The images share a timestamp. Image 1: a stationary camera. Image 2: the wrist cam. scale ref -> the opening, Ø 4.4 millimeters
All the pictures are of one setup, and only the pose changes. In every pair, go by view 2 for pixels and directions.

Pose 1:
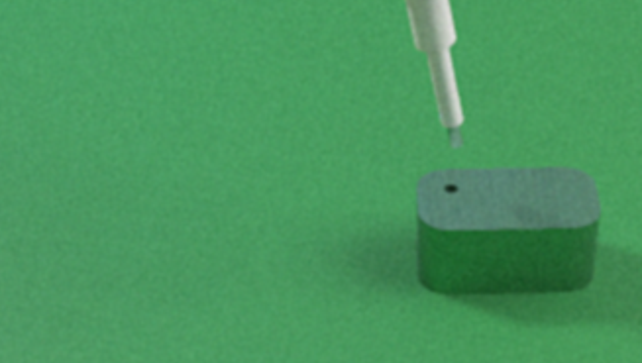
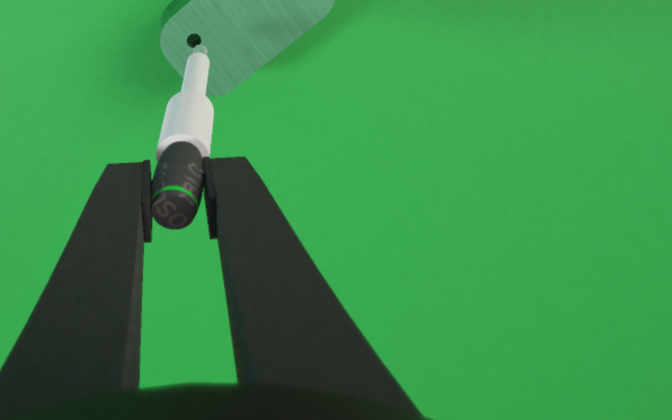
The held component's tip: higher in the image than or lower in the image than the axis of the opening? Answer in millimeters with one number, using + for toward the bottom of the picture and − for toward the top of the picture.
-0.9
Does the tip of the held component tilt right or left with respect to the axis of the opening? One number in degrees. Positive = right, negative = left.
6.9
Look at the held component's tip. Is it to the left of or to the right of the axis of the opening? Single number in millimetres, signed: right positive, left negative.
1.0
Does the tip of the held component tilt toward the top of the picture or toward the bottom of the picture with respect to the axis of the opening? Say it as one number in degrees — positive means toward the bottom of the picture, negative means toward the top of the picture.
-9.2

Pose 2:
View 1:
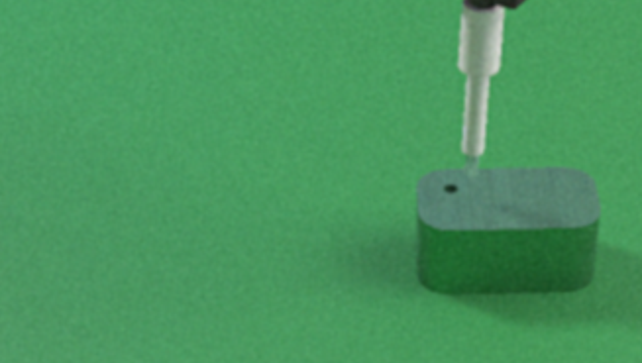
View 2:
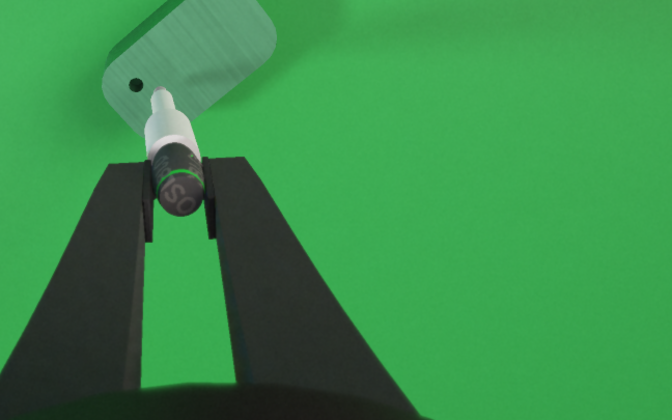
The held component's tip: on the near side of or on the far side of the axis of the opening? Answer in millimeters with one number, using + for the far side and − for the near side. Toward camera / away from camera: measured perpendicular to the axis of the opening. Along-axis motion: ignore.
0.3
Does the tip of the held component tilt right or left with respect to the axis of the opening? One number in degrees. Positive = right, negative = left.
-1.1
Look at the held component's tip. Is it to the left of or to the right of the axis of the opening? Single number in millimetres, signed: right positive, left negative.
6.9
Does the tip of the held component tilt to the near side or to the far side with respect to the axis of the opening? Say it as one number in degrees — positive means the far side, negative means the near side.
1.2
